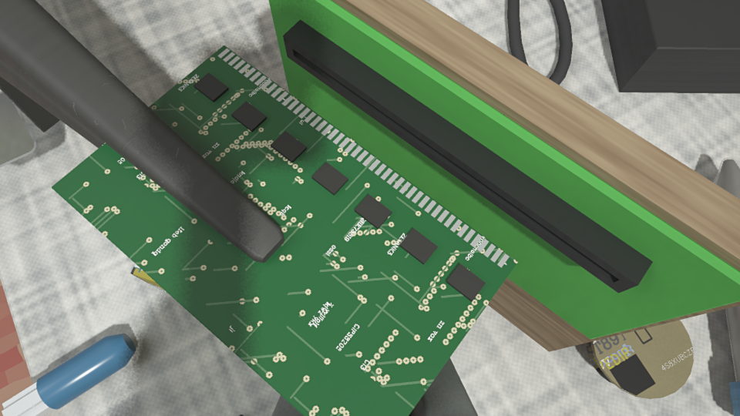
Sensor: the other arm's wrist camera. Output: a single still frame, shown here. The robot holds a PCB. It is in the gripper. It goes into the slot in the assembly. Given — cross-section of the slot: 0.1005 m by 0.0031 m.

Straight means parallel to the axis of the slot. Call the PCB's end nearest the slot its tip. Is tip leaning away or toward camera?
away

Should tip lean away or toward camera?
toward

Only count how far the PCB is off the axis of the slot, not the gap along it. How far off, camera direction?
8.7 mm too far from the camera.

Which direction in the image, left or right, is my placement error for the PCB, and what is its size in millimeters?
Left, 17.5 mm
